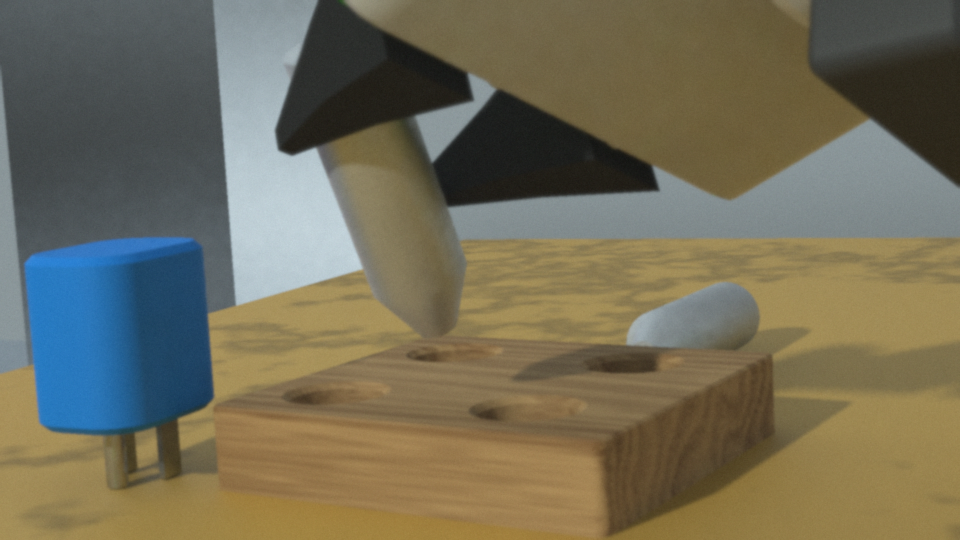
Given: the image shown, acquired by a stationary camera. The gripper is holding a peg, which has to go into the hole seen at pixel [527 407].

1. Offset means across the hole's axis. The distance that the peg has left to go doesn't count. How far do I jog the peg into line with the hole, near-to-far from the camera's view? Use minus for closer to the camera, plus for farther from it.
-10.1 mm

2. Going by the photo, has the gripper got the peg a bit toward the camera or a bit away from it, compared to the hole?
A bit away from the camera, 10.1 mm.

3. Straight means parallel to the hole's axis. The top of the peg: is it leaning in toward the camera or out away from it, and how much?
In toward the camera, 17 degrees

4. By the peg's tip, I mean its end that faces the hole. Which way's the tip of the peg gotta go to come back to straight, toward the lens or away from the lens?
Toward

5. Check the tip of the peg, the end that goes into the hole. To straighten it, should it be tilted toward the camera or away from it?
Toward the camera

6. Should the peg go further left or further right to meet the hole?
right

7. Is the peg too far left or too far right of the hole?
left

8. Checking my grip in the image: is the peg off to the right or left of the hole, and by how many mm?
Left, 17.7 mm

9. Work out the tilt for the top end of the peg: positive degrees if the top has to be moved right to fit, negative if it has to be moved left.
+15°

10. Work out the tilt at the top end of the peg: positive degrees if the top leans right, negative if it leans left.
-15°
